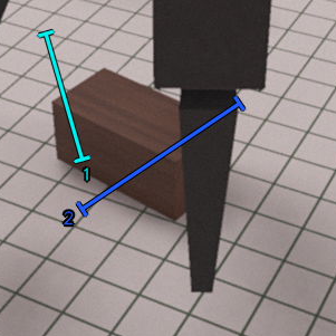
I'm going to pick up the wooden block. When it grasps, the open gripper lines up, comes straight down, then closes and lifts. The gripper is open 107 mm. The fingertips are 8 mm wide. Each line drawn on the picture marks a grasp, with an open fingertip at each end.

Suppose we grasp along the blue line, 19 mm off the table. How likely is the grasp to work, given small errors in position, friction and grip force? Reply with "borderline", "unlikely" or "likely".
likely
